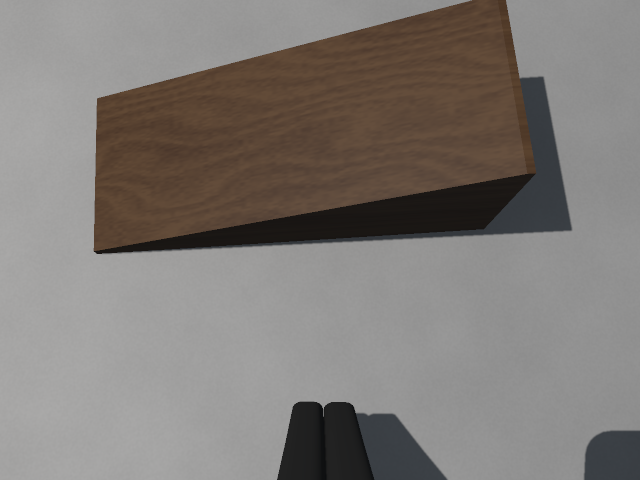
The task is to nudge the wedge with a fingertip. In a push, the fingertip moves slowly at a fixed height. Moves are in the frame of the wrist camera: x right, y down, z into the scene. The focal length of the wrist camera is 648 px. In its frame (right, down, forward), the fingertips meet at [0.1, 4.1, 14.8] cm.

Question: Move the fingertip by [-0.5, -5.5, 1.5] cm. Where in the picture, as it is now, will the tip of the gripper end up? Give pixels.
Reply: [300, 185]

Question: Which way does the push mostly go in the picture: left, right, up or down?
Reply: up

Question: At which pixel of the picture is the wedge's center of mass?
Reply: [345, 140]

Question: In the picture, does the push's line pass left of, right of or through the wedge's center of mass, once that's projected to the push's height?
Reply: Left of it

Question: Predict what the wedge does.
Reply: It slides, and turns clockwise by about 10° (seen from above).
